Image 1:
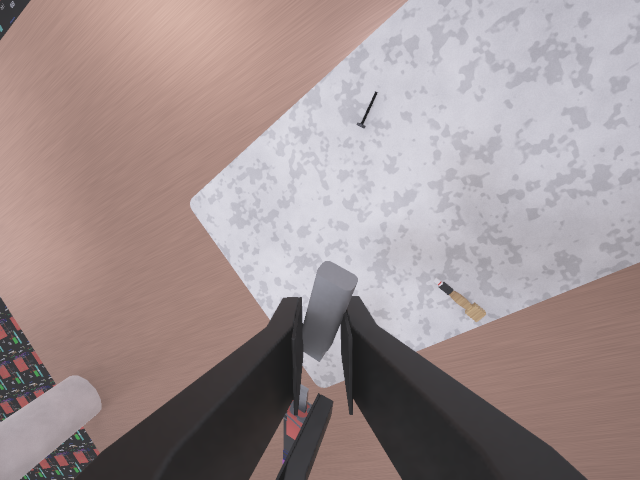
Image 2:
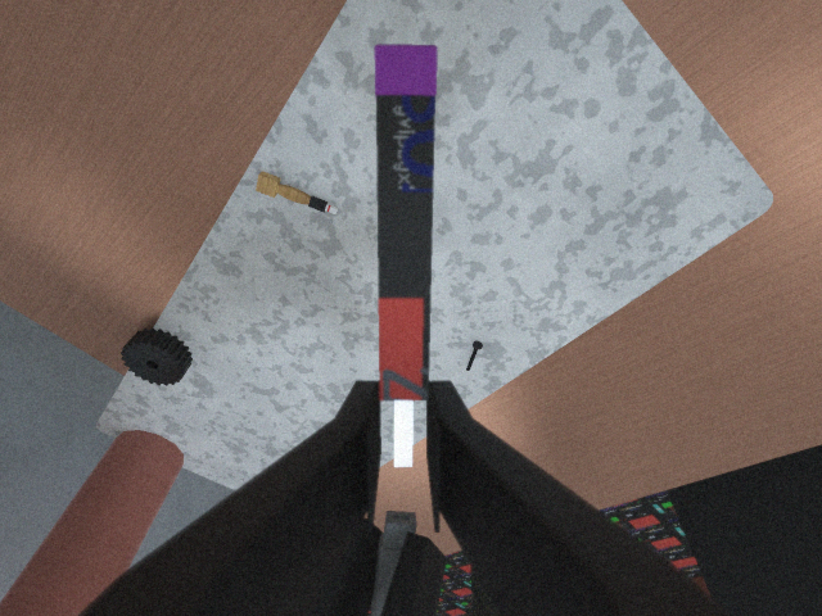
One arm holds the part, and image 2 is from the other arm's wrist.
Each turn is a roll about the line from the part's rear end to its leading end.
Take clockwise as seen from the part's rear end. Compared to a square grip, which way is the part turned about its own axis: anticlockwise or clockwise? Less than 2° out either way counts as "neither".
clockwise
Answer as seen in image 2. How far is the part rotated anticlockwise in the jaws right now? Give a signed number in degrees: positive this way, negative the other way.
31
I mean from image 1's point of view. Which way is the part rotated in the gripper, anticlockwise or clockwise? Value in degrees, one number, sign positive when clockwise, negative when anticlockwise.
31
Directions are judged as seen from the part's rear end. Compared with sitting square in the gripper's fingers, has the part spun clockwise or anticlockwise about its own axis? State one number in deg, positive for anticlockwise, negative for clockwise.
-31
